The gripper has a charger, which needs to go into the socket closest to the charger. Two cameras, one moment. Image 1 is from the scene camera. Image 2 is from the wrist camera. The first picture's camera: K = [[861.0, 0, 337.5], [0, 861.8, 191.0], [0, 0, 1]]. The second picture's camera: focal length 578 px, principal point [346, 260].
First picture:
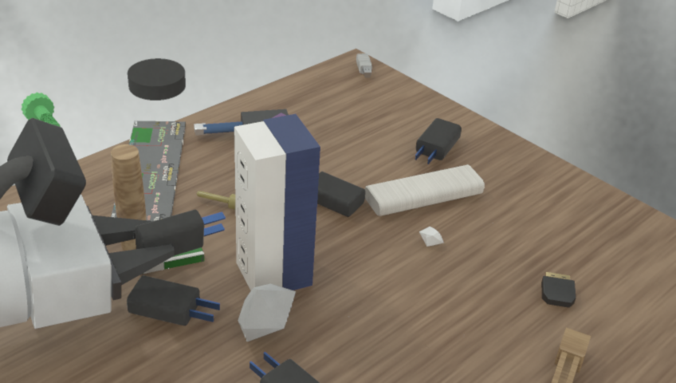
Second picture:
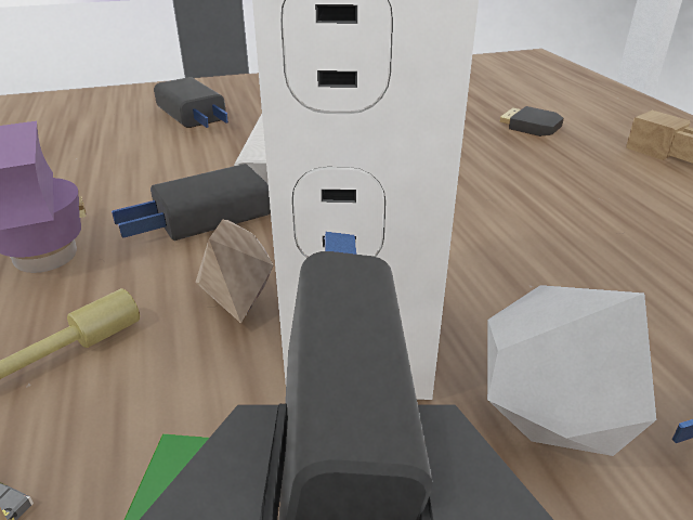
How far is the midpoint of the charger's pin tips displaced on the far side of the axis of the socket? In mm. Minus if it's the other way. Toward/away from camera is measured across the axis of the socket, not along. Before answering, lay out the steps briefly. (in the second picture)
The second picture: tip at [334, 259], socket at [338, 219]
The first picture: tip at [223, 221], socket at [242, 215]
Let g be the gap along the axis, d the offset away from the second picture's camera, and s the offset to the right in the second picture
s ≈ 0.2 mm
In the second picture it looks 8.8 mm out along the axis: 0.5 g + 0.86 d = 8.8
In the first picture it looks 14.6 mm out along the axis: 0.97 g + 0.18 d - 0.17 s = 14.6
Solving: g = 14.8 mm, d = 1.6 mm
So: 1.6
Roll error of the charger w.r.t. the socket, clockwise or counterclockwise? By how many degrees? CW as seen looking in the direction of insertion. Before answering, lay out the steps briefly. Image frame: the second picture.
Across its tip, its midline runs from [320, 257] to [348, 260]
Matched to the socket, that would run from [320, 259] to [349, 258]
So it's rolled about 10° clockwise
So: 10 deg clockwise
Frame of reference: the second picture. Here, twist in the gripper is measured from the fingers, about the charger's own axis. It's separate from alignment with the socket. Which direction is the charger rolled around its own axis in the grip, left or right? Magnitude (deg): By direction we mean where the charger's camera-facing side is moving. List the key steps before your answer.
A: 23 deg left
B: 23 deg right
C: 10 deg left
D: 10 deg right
Across its tip, its midline runs from [320, 257] to [348, 260]
Square in the fingers, that would run from [320, 259] to [349, 259]
So it's rolled about 10° right
So: D
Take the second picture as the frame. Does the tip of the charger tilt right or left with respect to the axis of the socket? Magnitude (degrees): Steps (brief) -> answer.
Tip at [334, 259]
50 mm back along its center line: [344, 446]
If it were straight, that would be at [313, 446]
The difference has a component of 31.2 px right
At about 6.68 px/mm, that's 31.2 / 6.68 = 4.7 mm
Its rear end leans asin(4.7 / 50) = 5° that way, so its tip points left
So: 5 deg left
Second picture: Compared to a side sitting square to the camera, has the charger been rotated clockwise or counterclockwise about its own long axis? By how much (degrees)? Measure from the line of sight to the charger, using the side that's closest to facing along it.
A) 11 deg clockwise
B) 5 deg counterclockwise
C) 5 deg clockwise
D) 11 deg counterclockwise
A
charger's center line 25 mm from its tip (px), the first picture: [191, 230]
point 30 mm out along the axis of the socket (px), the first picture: [203, 223]
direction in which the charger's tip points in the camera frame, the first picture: [0.87, -0.26, 0.43]
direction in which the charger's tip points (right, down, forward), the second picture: [-0.05, -0.56, 0.83]
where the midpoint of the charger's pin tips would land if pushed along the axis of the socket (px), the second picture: [338, 225]
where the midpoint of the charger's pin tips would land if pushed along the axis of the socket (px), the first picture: [242, 216]
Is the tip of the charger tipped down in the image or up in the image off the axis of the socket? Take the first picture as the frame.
up
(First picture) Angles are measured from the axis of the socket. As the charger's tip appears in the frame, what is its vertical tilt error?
Tip tilted up
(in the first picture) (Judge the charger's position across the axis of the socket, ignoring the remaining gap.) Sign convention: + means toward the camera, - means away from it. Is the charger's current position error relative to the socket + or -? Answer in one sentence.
The error is -.
